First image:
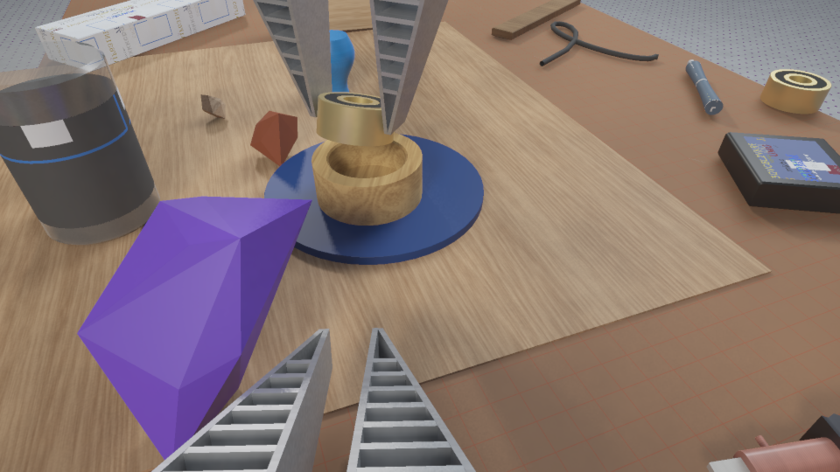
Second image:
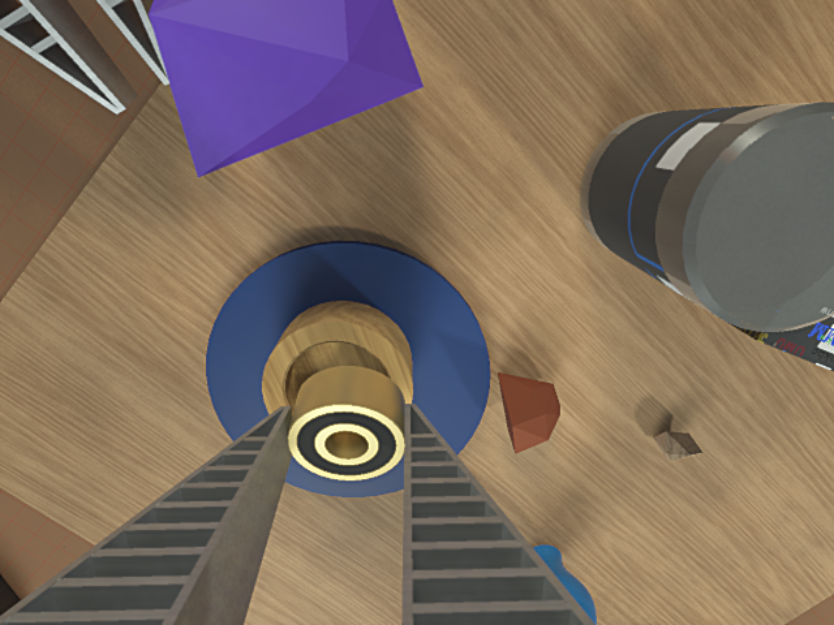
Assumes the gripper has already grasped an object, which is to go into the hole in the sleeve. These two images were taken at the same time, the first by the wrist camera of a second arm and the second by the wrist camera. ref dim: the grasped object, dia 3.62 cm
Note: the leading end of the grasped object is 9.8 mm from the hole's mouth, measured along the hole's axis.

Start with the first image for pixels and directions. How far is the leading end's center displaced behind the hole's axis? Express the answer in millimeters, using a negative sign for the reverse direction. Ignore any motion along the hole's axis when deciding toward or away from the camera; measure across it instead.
3
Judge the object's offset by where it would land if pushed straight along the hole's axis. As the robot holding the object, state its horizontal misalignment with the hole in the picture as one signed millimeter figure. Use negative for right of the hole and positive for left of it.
+5 mm
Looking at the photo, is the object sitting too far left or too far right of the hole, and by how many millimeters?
Too far left, 5 mm
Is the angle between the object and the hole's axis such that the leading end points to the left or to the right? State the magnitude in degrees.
9° left
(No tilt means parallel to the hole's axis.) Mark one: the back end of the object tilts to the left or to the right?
right
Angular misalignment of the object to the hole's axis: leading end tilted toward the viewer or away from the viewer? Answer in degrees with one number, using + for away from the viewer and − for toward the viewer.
-14
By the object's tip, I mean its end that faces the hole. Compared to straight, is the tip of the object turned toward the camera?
Yes
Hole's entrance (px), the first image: (367, 156)
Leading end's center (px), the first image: (355, 135)
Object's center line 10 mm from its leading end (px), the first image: (357, 114)
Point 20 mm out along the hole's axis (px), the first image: (364, 117)
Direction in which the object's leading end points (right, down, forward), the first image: [-0.13, 0.90, 0.41]
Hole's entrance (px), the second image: (337, 391)
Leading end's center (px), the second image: (351, 405)
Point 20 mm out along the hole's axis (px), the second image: (329, 422)
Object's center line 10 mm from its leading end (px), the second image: (348, 429)
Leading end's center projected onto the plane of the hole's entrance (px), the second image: (354, 391)
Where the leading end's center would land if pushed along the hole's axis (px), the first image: (356, 153)
